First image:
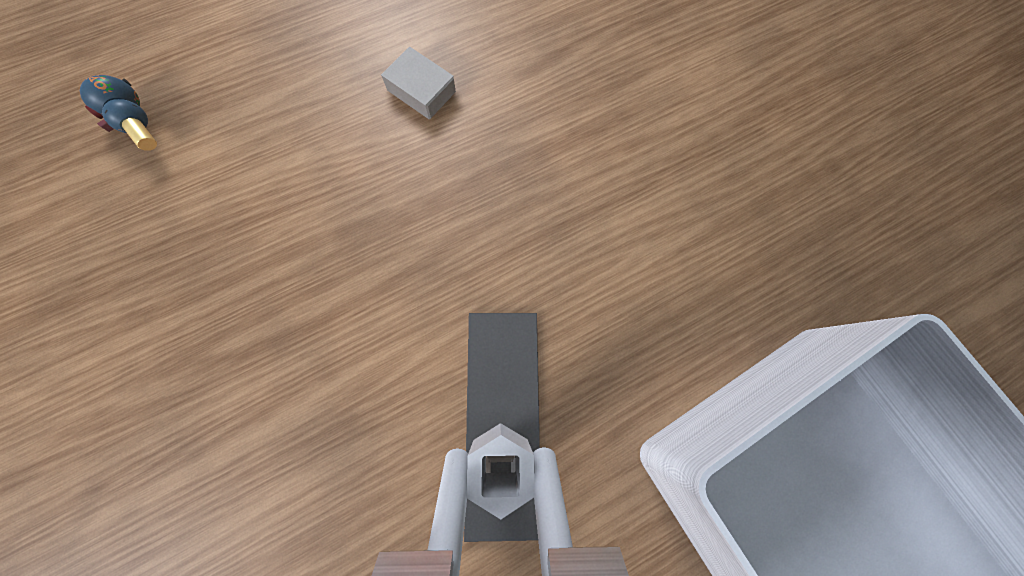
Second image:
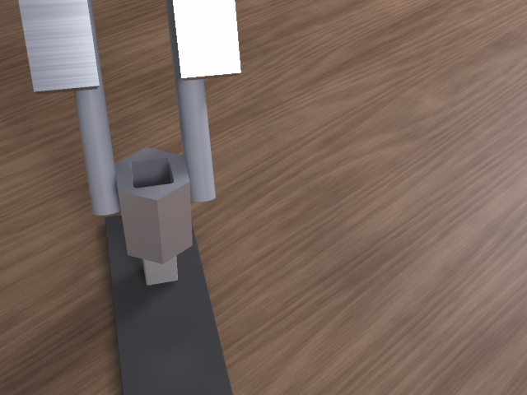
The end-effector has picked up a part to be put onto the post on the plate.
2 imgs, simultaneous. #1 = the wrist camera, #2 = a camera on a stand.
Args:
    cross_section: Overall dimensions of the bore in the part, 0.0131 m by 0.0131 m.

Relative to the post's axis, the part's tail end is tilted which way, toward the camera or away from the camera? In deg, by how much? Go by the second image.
0.0°

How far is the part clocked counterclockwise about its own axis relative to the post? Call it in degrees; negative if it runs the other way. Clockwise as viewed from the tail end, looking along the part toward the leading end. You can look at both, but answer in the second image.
0.0

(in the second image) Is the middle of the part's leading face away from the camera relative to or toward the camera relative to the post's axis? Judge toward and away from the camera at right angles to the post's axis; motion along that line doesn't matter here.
Toward

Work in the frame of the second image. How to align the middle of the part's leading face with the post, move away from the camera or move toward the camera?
Away
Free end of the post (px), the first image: (500, 473)
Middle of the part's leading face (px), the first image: (500, 456)
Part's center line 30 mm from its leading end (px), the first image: (500, 474)
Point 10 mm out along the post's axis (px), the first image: (500, 479)
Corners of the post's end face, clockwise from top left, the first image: (488, 460), (512, 459), (513, 486), (488, 487)
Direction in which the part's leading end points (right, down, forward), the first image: [-0.03, 0.23, 0.97]
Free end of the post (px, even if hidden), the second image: (155, 224)
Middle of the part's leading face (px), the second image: (158, 237)
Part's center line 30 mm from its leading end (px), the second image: (152, 176)
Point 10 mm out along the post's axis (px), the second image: (153, 205)
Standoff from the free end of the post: 0.0002 m
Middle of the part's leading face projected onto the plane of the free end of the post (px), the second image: (158, 237)
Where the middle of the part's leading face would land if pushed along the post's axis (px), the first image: (500, 456)
